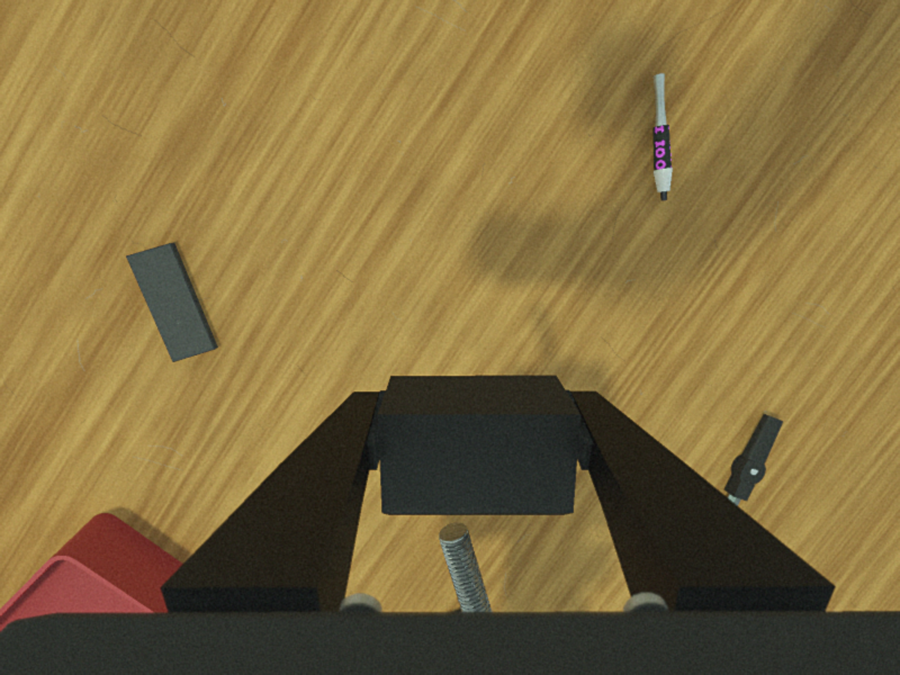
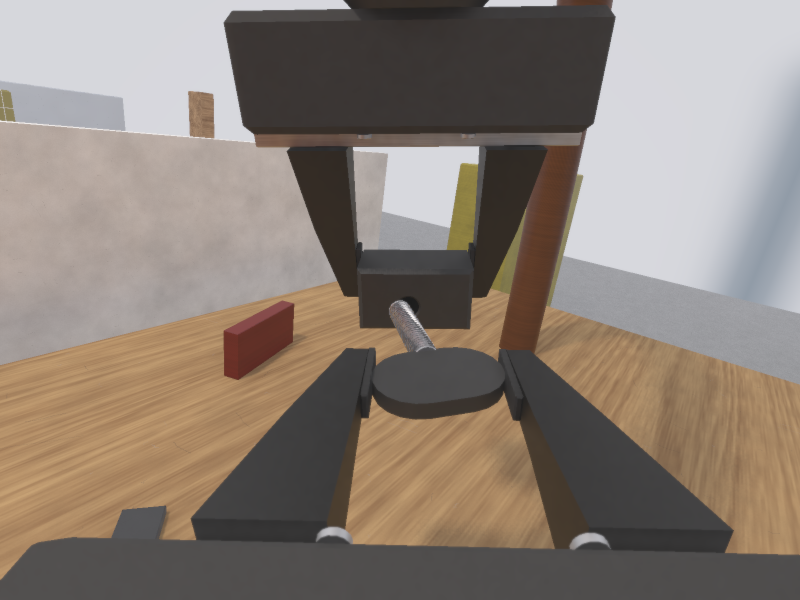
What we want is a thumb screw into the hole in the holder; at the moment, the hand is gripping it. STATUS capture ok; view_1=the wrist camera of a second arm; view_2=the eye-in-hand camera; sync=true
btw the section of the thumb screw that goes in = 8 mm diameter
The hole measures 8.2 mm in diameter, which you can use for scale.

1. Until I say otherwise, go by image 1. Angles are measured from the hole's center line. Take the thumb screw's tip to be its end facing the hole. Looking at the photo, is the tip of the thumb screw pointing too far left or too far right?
It's pointing too far left.
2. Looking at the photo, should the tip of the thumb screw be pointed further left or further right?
It should be pointed further right.
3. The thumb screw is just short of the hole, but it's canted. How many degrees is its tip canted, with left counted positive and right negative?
+14.8°
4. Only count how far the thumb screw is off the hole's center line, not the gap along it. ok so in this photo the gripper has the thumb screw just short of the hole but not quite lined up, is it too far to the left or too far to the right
too far to the left
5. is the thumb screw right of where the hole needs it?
no
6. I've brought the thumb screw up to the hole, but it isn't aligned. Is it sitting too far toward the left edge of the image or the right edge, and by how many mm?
The left edge, 3 mm
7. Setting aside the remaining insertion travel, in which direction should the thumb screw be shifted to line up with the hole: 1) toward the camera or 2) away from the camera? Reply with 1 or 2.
2
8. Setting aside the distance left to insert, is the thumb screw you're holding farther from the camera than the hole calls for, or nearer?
Nearer
